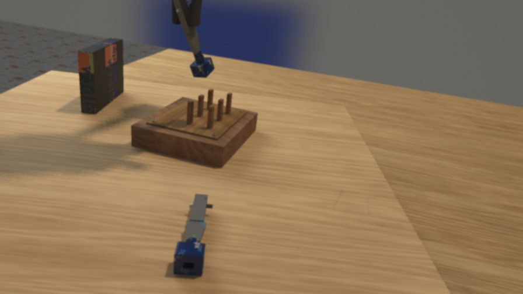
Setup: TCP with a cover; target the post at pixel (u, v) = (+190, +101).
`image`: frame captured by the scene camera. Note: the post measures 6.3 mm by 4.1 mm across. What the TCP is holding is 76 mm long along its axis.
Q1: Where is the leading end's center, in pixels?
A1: [204, 72]

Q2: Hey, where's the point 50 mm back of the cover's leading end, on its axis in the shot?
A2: [187, 23]

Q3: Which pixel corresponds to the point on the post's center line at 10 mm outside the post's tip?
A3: [191, 91]

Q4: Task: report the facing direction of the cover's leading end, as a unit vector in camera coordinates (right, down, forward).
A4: [0.21, 0.76, 0.62]

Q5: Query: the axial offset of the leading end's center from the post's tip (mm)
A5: 28.3 mm

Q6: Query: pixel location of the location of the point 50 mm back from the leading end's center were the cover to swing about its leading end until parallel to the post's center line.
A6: [207, 18]

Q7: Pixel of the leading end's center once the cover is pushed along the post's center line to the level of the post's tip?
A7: [202, 101]

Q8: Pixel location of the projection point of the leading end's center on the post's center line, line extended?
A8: [192, 72]

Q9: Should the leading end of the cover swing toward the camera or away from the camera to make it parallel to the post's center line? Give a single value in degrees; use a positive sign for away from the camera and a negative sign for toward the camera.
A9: -14

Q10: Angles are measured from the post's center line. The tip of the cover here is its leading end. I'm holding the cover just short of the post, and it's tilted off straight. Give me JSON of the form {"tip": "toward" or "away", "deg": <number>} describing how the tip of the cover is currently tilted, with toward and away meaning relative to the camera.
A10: {"tip": "away", "deg": 14}

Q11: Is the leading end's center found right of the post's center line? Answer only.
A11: Yes

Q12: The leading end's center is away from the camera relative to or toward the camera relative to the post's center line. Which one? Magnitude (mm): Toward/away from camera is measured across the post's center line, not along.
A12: Can't tell exactly from this view: somewhere between 7.0 mm toward and 7.0 mm away. I'd look again from closer, or from another side.

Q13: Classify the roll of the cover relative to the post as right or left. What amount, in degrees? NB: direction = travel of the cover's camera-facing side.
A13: Left, 8°

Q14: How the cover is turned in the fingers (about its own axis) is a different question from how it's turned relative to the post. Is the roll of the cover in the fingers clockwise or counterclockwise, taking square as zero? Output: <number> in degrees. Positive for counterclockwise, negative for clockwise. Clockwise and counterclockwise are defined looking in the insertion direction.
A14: -6

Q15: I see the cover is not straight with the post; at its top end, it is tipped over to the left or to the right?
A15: It is tipped to the left.

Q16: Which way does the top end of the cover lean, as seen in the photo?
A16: Left
